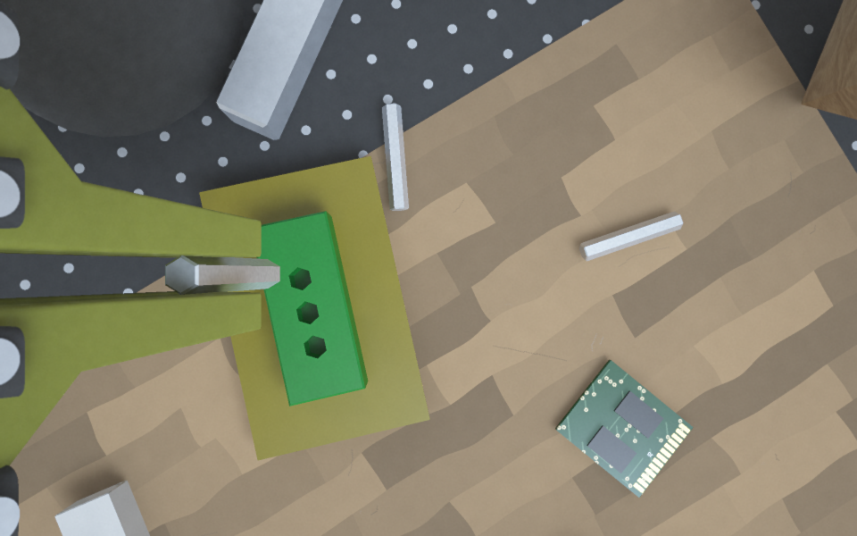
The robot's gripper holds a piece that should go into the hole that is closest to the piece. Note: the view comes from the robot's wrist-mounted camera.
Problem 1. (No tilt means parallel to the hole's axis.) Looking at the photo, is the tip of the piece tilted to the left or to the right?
To the right.
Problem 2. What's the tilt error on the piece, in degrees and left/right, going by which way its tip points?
9° right
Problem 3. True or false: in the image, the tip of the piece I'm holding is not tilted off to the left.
True
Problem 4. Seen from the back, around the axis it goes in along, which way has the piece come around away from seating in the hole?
Clockwise
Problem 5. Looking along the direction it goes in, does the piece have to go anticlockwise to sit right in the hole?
Yes
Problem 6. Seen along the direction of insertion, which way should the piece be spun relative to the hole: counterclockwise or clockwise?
It should be spun counterclockwise.
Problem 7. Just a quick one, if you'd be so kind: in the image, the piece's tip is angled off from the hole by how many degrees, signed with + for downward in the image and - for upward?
-2°
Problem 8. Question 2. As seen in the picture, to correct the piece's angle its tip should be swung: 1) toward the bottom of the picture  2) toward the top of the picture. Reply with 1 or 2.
1
